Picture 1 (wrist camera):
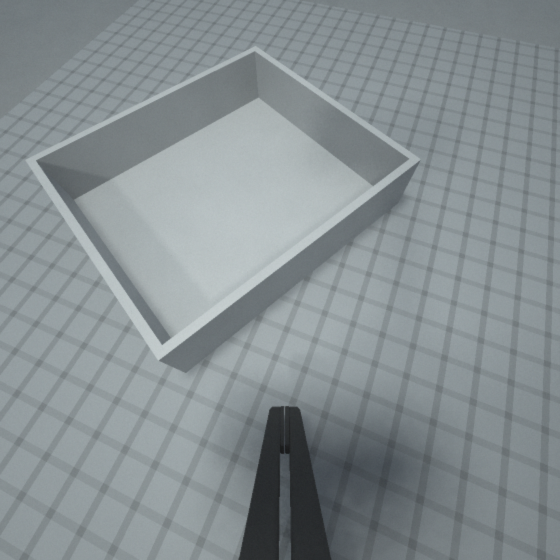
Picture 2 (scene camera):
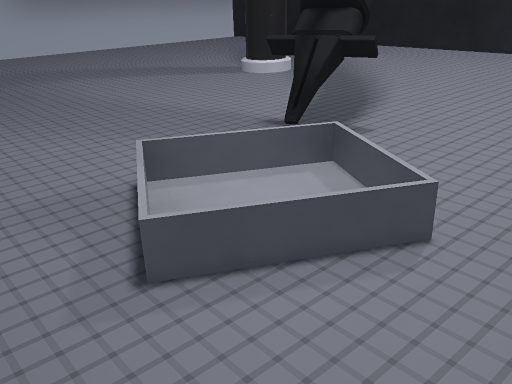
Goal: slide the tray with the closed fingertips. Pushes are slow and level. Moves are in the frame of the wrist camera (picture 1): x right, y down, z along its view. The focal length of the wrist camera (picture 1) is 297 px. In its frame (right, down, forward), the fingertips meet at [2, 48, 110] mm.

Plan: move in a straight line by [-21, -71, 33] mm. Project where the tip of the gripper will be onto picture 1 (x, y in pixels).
[241, 232]

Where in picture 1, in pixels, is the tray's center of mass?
[228, 191]

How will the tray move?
It slides along with almost no turn.

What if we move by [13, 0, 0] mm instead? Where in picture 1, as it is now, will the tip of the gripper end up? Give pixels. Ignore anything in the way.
[319, 409]

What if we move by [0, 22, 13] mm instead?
[284, 448]
